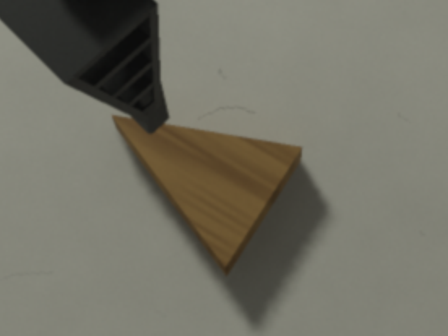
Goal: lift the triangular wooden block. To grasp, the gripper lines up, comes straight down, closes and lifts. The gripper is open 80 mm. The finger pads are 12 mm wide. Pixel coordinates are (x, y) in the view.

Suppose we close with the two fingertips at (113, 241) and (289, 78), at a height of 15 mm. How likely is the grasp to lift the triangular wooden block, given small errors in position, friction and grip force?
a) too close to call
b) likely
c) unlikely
a
